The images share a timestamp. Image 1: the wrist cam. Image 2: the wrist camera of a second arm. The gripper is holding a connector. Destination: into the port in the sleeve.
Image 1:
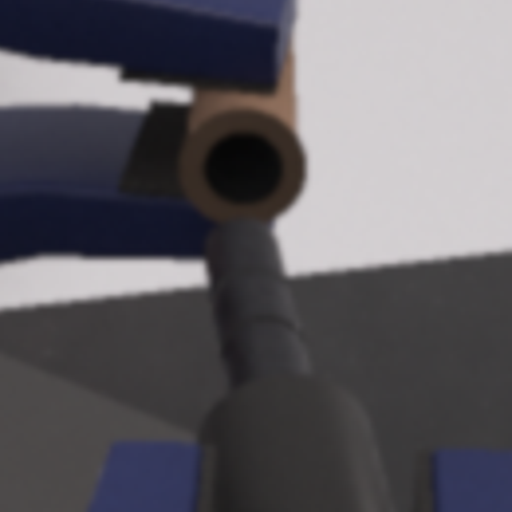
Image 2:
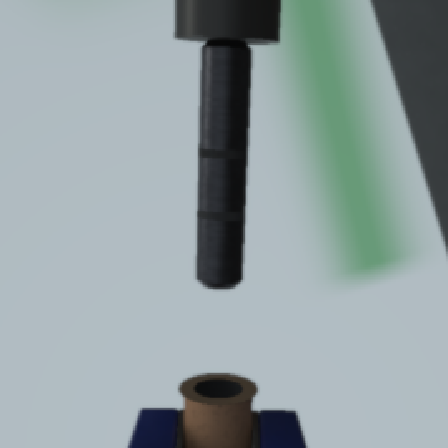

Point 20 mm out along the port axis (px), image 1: [243, 275]
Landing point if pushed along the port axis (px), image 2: [218, 389]
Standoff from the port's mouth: 15.2 mm

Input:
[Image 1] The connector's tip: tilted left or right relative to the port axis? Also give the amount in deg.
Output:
6° left

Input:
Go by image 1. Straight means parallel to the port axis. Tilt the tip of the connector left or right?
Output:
Right

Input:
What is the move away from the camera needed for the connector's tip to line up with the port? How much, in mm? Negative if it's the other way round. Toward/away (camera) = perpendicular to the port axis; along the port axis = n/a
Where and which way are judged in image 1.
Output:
0.1
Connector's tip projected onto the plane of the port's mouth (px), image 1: [240, 167]

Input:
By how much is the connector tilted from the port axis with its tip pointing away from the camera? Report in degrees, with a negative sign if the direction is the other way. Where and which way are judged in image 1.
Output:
-2

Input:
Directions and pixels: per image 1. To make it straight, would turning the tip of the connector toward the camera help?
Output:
No
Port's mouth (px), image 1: [243, 168]
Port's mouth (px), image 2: [218, 388]
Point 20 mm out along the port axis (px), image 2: [219, 250]
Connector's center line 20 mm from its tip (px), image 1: [267, 375]
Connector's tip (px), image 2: [219, 286]
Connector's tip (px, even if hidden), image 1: [240, 246]
